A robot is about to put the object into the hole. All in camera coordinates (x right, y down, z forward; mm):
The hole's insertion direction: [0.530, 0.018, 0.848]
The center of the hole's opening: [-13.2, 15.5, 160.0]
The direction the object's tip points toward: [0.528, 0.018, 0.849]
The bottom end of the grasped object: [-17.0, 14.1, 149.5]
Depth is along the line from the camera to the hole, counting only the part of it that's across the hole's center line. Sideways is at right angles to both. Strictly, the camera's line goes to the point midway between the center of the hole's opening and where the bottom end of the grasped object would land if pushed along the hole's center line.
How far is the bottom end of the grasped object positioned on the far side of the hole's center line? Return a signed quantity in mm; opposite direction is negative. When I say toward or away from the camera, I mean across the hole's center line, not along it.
-2

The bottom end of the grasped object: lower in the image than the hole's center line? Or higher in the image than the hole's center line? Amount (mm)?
Higher, 1 mm

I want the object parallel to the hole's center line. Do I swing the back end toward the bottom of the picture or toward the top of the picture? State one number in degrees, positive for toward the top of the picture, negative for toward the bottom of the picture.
0

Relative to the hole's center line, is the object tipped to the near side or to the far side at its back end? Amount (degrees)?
0 deg
